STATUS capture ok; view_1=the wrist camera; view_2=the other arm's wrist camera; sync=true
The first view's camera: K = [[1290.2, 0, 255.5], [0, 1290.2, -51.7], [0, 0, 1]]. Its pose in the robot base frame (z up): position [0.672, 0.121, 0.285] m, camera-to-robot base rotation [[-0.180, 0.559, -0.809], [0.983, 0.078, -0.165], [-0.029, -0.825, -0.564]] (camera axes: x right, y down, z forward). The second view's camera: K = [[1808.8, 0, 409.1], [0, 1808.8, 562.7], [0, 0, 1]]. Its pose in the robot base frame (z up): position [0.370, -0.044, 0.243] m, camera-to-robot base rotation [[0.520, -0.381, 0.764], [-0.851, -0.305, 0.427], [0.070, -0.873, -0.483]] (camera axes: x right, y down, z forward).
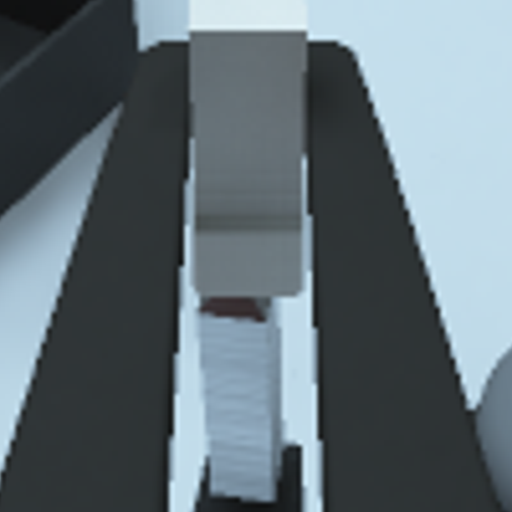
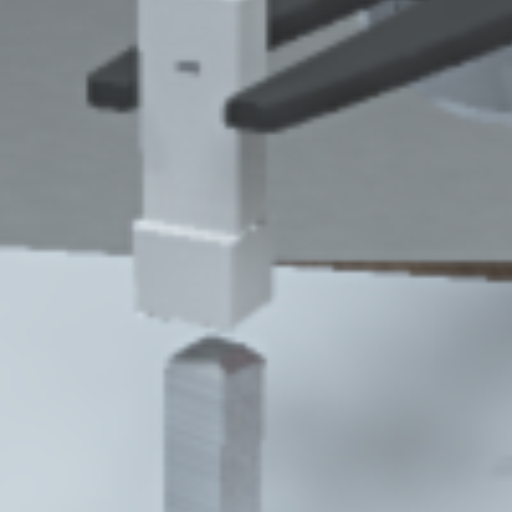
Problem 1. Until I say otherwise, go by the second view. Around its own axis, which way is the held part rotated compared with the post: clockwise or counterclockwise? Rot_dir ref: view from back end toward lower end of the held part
Counterclockwise

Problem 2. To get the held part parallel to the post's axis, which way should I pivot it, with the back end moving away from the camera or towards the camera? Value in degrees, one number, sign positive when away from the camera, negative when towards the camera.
-1

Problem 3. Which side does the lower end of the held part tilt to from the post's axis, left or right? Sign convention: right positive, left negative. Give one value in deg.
1

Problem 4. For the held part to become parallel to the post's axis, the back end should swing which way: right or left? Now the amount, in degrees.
1° right

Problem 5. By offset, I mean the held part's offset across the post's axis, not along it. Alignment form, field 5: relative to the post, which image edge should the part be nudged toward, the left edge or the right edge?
Right edge

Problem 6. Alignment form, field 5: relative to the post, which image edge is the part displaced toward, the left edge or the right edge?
Left edge
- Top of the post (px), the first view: (237, 280)
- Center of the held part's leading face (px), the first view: (248, 255)
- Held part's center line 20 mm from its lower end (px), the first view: (248, 145)
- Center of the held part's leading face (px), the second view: (205, 306)
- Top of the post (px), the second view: (215, 345)
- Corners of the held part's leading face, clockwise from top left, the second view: (132, 314), (182, 281), (276, 298), (230, 332)
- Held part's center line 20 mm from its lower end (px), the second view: (204, 159)
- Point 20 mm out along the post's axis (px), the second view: (218, 202)
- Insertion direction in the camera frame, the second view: [-0.07, 0.87, 0.48]
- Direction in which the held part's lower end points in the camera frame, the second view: [-0.04, 0.88, 0.47]
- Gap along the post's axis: 5.2 mm
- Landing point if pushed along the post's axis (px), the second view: (204, 342)
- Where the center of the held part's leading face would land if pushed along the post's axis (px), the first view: (250, 281)

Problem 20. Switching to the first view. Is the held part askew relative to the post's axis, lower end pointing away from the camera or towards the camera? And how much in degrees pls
0°
